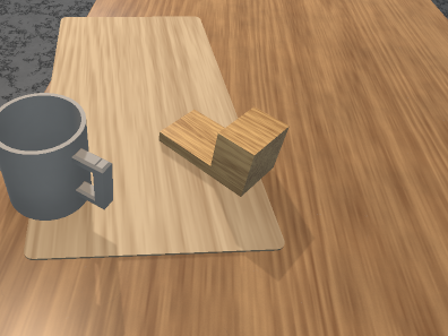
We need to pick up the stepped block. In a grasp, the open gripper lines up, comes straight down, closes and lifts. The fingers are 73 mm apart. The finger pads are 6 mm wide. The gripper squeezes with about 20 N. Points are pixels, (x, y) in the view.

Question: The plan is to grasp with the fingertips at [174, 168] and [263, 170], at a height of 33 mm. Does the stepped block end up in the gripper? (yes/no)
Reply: no
